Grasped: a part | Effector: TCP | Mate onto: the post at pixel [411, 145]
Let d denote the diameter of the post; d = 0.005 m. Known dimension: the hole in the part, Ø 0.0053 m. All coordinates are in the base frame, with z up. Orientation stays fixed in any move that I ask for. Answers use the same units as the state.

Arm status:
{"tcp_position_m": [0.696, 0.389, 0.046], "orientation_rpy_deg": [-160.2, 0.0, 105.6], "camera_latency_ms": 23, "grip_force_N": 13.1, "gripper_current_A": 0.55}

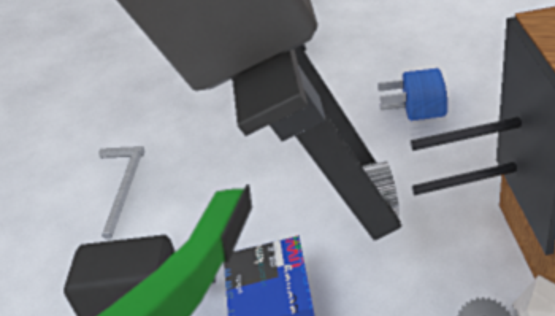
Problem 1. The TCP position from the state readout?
[0.696, 0.389, 0.046]
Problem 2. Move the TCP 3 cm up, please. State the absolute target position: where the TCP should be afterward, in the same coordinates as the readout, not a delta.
[0.696, 0.389, 0.076]
